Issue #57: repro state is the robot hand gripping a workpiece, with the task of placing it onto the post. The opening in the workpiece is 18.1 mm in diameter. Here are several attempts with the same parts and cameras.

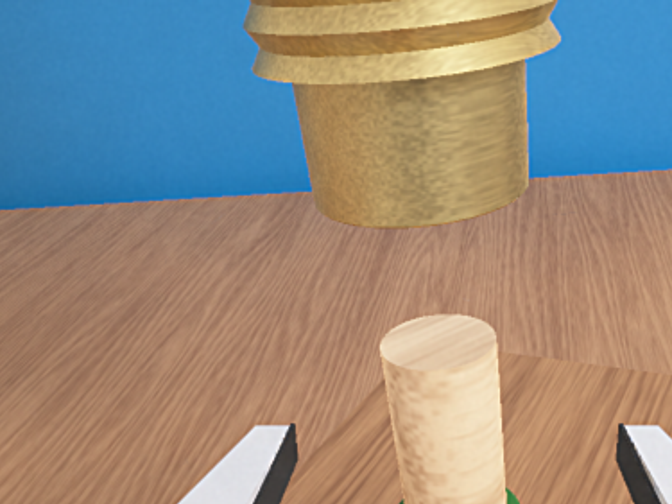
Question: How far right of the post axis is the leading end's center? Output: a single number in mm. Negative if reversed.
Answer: 0.0
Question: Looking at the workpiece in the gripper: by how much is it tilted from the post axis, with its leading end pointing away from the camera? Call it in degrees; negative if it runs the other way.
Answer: 0
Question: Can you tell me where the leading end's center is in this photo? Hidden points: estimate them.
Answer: (421, 190)
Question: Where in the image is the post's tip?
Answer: (438, 340)

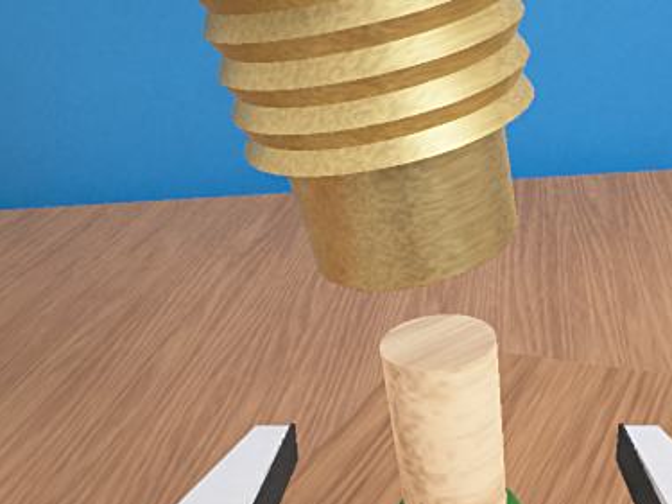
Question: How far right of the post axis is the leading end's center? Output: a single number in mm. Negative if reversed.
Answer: -1.5
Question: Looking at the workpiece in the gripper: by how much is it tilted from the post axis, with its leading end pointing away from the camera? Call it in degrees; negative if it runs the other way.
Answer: 3
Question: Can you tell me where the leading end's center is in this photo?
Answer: (416, 240)
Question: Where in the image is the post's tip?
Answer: (438, 340)

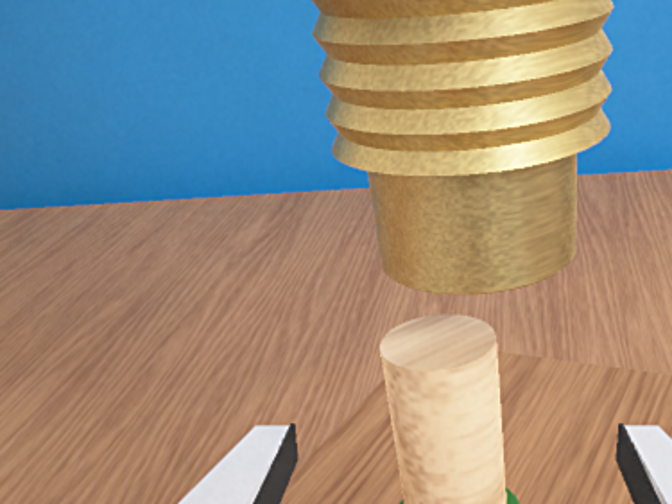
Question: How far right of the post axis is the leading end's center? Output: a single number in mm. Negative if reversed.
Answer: 6.9
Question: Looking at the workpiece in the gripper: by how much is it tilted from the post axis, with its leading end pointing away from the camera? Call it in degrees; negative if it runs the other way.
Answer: 0
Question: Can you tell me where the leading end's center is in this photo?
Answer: (478, 253)
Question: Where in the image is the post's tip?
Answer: (438, 340)

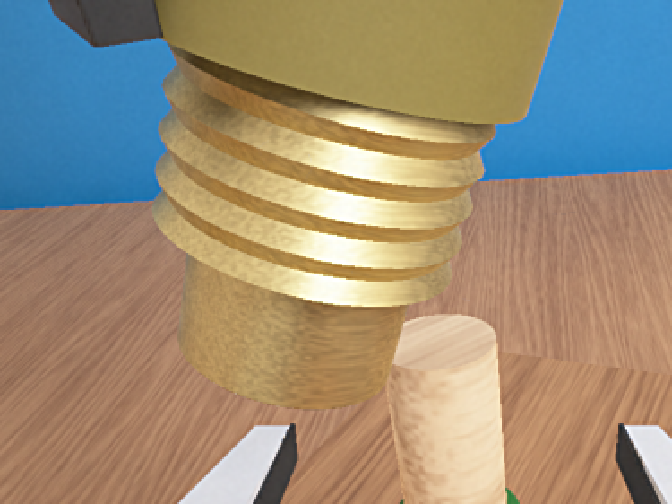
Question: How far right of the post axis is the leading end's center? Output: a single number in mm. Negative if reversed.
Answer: -20.9
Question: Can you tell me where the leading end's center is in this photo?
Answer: (287, 351)
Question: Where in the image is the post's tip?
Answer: (438, 340)

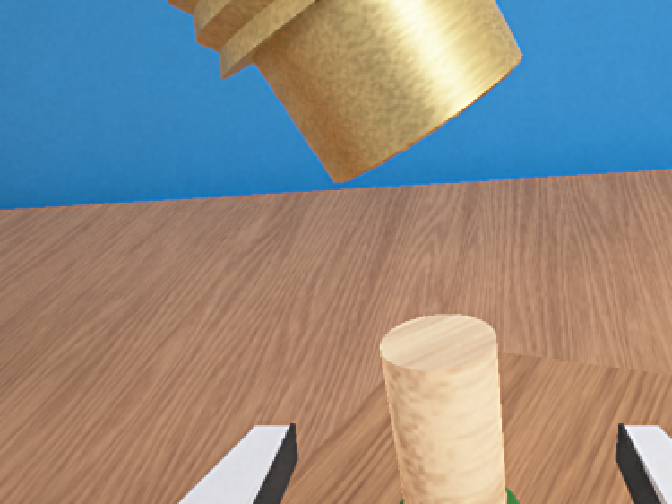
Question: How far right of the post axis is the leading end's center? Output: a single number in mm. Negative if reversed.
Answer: 1.5
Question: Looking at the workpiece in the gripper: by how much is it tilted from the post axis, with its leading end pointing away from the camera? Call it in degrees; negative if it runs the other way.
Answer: -6
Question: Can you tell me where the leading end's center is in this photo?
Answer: (425, 119)
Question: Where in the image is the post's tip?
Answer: (438, 340)

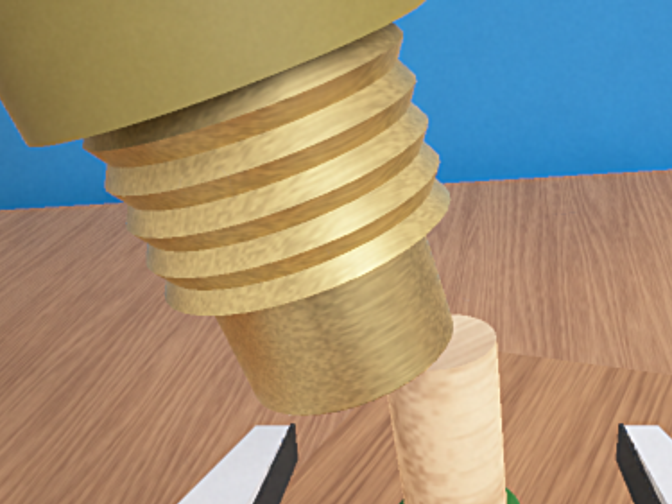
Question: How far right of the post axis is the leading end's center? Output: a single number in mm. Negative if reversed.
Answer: -11.8
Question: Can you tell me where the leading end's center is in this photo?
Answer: (353, 353)
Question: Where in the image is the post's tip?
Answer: (438, 340)

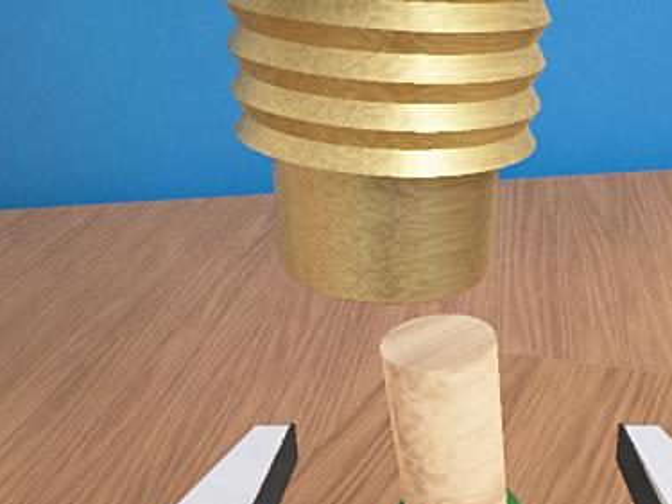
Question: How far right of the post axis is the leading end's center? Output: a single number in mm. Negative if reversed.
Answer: -5.9
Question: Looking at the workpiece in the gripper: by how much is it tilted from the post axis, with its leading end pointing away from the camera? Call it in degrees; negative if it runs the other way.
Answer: 1
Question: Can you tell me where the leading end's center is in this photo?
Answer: (385, 259)
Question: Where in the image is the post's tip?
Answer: (438, 340)
